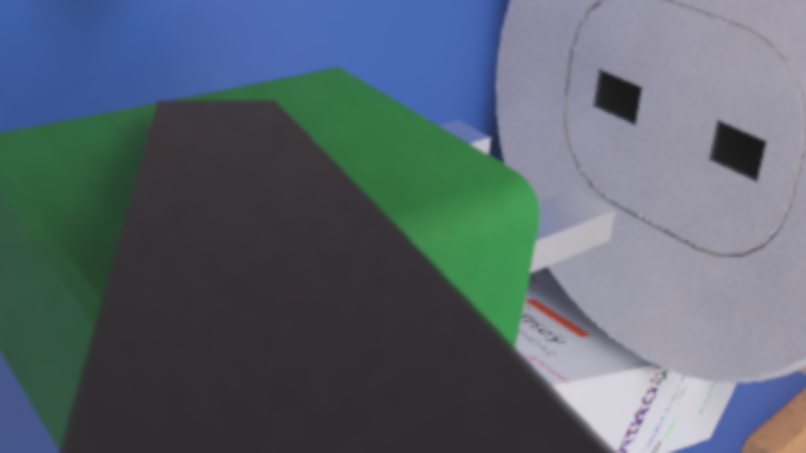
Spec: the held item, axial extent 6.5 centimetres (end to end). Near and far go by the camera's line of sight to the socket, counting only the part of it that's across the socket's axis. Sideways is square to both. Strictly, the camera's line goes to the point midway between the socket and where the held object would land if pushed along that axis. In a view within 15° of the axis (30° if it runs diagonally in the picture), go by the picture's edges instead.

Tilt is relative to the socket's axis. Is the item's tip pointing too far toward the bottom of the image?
Yes

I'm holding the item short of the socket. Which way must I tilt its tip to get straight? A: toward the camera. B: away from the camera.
B

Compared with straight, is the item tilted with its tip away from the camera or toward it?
It's tilted with its tip toward the camera.

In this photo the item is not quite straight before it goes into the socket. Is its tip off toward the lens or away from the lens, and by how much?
Toward the lens, 2.5°
